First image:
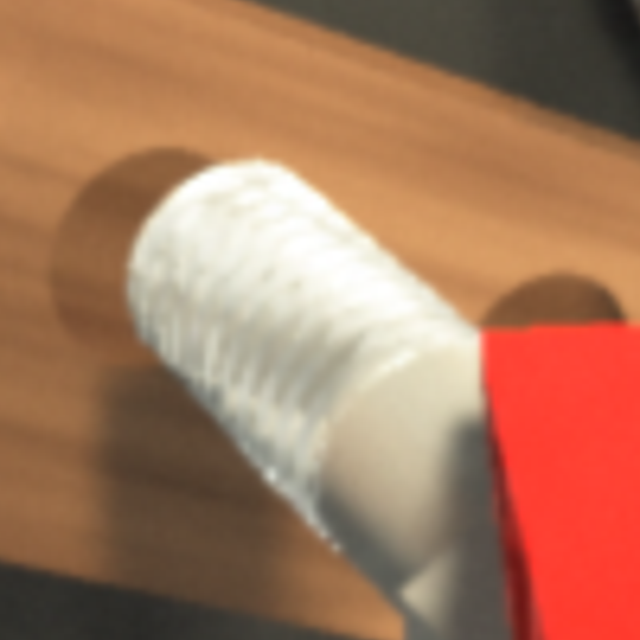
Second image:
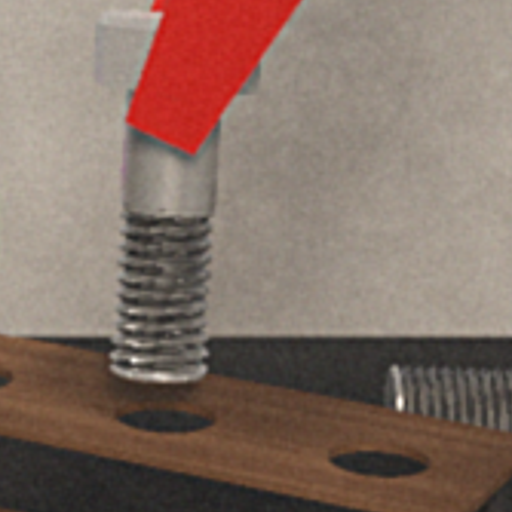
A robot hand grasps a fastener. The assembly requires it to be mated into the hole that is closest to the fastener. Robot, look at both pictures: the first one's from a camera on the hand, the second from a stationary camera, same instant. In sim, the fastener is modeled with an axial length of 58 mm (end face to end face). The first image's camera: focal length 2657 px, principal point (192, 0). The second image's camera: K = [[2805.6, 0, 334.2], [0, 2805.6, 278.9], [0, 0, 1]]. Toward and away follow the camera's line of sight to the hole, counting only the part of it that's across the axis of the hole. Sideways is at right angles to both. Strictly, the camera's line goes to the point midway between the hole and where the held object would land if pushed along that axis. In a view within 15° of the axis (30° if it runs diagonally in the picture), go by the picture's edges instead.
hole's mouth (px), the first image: (154, 258)
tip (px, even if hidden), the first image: (223, 262)
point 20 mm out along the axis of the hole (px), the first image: (285, 348)
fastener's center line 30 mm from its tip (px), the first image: (443, 474)
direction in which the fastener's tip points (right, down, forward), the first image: [-0.44, -0.35, 0.83]
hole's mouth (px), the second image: (165, 416)
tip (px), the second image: (157, 374)
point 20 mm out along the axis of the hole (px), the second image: (171, 300)
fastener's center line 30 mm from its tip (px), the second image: (168, 191)
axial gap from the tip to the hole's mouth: 7.8 mm
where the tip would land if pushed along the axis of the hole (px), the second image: (155, 419)
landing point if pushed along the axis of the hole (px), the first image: (174, 230)

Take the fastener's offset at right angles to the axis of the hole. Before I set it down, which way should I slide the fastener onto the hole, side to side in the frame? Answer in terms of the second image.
Right

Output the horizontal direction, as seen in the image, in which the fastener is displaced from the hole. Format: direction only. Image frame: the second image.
left

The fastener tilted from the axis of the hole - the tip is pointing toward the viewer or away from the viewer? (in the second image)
toward

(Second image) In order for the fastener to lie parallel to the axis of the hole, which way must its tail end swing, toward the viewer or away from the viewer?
toward

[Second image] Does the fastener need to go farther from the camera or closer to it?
Farther from the camera, by 1.9 mm.

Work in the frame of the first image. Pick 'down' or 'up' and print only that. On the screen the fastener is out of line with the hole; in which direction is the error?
up
